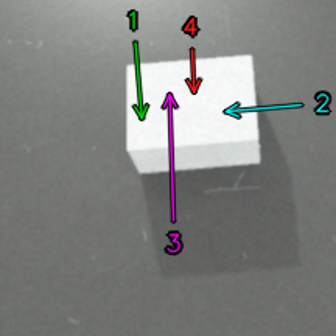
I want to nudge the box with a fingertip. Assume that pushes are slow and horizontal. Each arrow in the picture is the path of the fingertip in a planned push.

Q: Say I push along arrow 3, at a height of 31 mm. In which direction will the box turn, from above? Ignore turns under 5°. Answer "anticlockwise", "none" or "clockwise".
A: clockwise
